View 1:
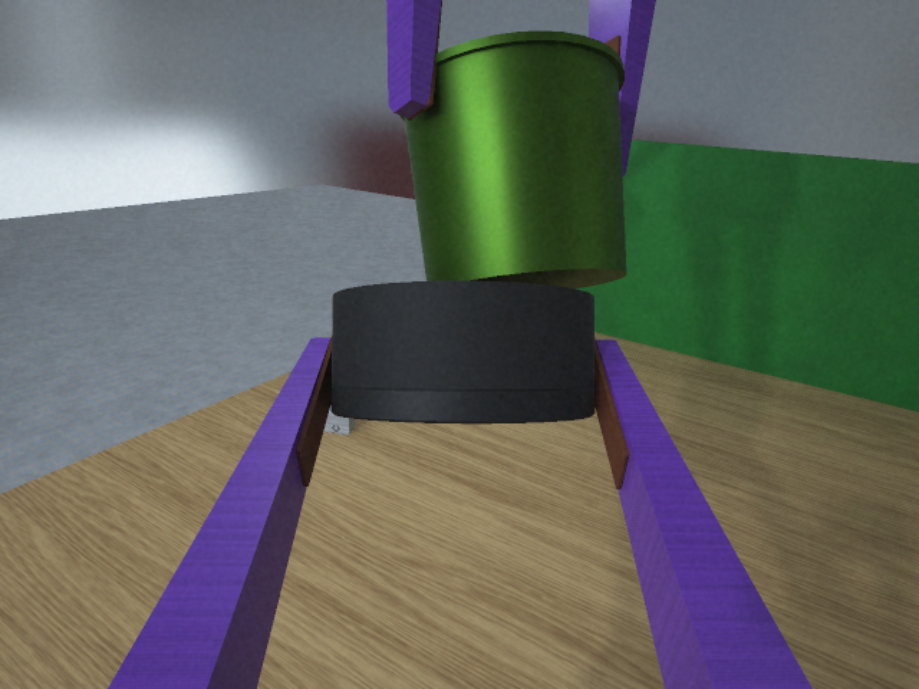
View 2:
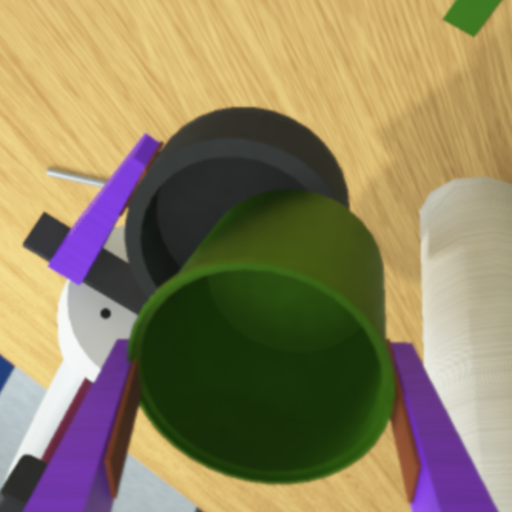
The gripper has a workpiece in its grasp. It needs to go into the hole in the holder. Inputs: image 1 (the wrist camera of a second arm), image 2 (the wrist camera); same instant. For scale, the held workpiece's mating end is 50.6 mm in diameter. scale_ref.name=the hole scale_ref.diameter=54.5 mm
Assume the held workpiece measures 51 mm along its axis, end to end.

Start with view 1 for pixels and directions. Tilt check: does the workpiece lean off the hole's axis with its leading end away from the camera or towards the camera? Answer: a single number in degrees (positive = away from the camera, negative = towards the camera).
1

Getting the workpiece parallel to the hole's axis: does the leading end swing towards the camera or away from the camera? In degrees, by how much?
towards, 1°

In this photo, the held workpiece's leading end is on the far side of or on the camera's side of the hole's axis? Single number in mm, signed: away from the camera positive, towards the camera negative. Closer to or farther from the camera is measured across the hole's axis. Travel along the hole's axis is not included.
6.1

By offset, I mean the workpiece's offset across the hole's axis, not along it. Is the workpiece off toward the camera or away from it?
away
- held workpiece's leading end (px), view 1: (525, 285)
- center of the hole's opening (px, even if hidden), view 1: (463, 299)
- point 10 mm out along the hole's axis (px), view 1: (463, 259)
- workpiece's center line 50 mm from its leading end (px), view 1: (508, 94)
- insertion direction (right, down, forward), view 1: [-0.01, 1.00, -0.04]
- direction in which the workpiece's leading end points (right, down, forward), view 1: [0.09, 1.00, -0.03]
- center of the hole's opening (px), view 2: (235, 252)
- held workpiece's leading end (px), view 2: (292, 277)
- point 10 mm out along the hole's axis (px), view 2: (230, 269)
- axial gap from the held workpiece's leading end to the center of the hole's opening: 4.3 mm
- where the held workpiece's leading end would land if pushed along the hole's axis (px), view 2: (293, 269)
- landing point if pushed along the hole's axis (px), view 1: (525, 302)

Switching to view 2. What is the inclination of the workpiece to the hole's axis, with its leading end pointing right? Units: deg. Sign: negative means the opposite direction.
5

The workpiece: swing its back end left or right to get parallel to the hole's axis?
right
